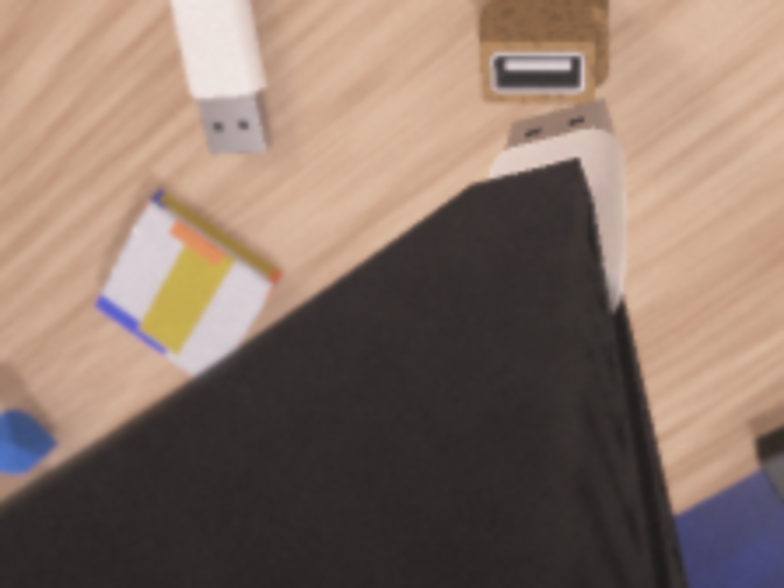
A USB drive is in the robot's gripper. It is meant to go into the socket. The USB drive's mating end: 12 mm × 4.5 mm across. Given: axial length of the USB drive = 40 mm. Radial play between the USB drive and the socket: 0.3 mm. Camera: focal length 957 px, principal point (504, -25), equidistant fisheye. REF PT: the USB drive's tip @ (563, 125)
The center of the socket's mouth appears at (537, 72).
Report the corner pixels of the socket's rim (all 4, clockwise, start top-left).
(493, 56), (580, 55), (581, 89), (495, 89)

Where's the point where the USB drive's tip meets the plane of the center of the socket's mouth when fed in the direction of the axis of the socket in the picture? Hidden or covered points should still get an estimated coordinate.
(570, 72)

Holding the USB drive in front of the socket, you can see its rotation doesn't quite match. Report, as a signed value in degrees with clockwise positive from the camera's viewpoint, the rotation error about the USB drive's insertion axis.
-16 degrees

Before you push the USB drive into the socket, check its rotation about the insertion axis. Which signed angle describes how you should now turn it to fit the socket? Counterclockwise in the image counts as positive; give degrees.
-16°

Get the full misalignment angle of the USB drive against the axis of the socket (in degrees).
2°
